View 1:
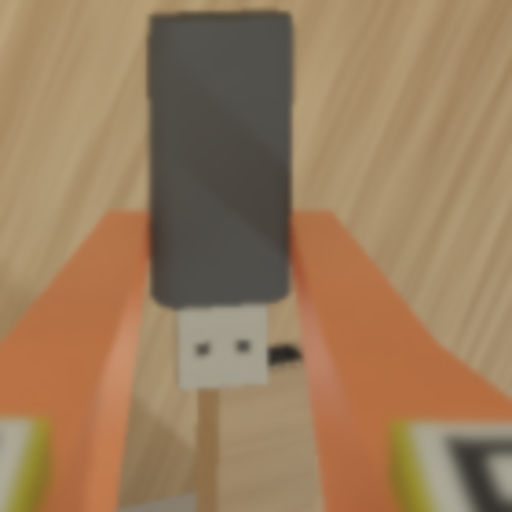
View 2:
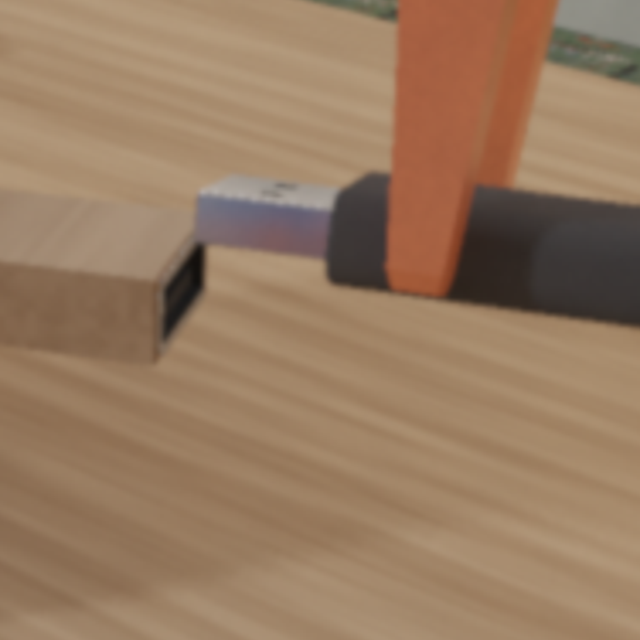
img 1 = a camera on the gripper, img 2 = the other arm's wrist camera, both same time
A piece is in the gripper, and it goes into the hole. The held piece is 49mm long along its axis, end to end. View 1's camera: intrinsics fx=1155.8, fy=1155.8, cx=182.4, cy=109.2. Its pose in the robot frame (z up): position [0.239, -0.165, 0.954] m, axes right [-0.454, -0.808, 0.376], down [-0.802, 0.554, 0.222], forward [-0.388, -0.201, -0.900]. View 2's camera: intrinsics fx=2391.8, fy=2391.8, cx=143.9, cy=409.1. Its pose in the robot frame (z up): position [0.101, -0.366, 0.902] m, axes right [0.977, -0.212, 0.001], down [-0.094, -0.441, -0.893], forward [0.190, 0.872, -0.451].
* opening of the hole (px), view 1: (258, 358)
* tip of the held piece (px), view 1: (220, 380)
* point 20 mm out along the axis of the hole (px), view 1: (260, 222)
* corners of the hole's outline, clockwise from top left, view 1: (208, 358), (290, 343), (307, 359), (224, 374)
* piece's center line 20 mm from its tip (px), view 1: (220, 238)
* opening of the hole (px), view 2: (183, 288)
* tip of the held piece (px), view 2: (212, 207)
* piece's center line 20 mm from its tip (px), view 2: (440, 238)
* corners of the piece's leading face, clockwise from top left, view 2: (196, 190), (231, 173), (227, 223), (191, 243)
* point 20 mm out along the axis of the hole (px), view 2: (417, 317)
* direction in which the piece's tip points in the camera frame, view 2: [-0.96, -0.15, 0.25]
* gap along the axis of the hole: 0 mm
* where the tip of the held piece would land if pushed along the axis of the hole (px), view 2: (209, 207)
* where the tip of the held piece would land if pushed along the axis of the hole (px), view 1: (220, 382)
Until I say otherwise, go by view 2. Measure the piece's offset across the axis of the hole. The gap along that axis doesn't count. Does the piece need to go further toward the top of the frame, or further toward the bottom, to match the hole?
Further toward the bottom
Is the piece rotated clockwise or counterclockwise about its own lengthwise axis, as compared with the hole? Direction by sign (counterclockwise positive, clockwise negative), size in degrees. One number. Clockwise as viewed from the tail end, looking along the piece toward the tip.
-13
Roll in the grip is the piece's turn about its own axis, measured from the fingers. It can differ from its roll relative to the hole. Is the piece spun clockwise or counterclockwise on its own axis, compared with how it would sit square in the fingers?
counterclockwise
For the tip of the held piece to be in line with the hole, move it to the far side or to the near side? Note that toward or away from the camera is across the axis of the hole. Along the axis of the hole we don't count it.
near side
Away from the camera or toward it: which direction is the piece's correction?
Toward the camera.
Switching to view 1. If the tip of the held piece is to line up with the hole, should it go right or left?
right
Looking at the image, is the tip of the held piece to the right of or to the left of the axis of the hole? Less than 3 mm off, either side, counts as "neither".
left
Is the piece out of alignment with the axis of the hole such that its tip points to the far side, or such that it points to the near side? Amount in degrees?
1 deg to the near side
